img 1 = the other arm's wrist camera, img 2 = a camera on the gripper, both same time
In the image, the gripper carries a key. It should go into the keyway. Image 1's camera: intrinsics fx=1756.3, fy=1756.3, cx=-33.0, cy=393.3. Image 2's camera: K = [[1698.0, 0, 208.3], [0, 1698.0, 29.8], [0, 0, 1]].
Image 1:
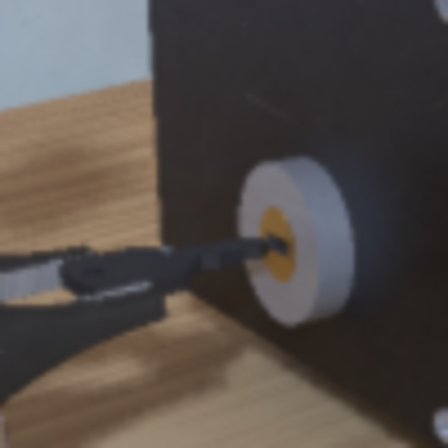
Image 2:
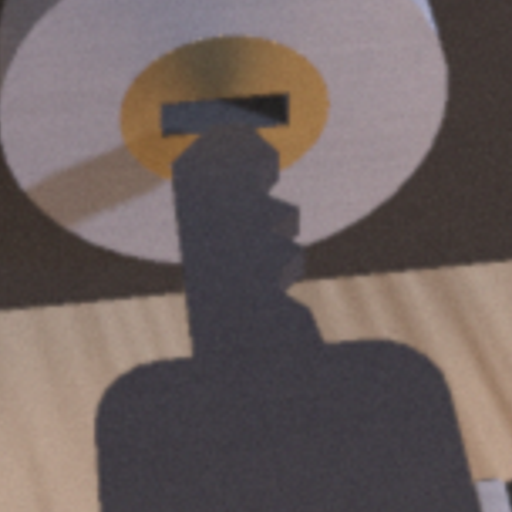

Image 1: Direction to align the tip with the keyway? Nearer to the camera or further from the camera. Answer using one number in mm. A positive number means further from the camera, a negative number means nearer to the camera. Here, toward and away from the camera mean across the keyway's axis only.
0

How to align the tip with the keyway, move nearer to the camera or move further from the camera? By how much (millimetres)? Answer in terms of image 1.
0 mm

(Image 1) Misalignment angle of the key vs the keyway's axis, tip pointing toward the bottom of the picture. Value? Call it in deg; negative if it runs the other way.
0
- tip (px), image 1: (266, 246)
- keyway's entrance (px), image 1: (277, 244)
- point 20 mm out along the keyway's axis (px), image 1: (178, 264)
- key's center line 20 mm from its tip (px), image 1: (166, 266)
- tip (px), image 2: (228, 137)
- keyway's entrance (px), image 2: (224, 114)
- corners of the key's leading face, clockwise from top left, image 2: (209, 125), (246, 122), (247, 150), (211, 153)
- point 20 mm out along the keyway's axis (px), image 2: (262, 356)
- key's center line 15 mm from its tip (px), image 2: (256, 319)
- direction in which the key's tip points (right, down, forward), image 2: [-0.10, -0.66, 0.74]
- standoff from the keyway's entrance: 2 mm
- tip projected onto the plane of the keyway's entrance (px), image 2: (224, 113)
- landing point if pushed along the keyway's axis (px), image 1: (277, 244)
